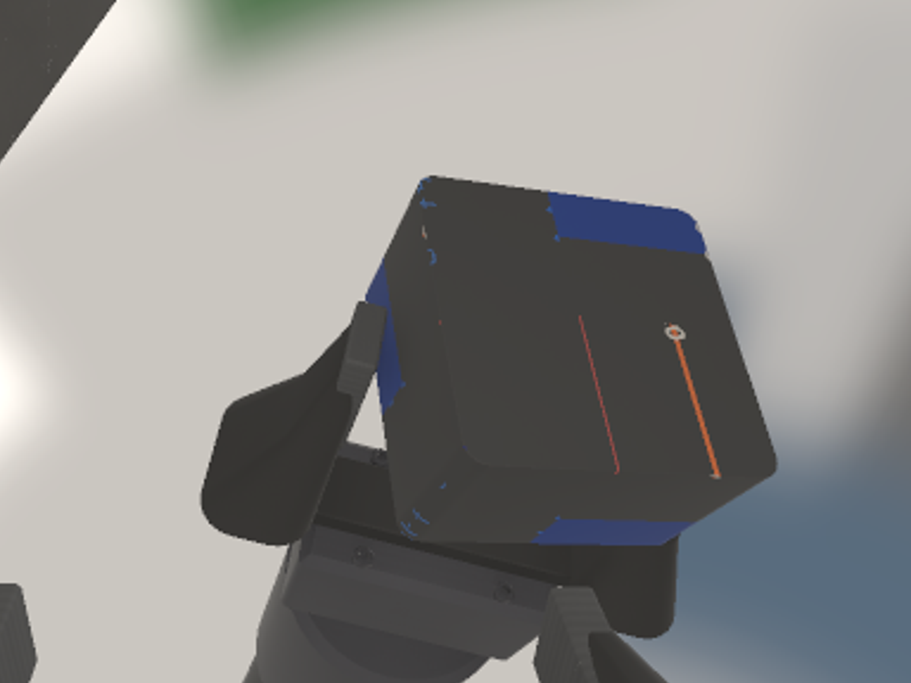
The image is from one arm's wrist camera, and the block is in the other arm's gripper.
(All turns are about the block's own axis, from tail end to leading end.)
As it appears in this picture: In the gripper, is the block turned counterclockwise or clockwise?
Counterclockwise

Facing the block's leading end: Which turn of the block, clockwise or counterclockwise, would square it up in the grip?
Clockwise

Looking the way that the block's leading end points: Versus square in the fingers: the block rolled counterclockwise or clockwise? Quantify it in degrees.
Clockwise, 16.2 degrees

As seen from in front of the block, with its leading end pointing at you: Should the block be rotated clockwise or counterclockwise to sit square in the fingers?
Clockwise
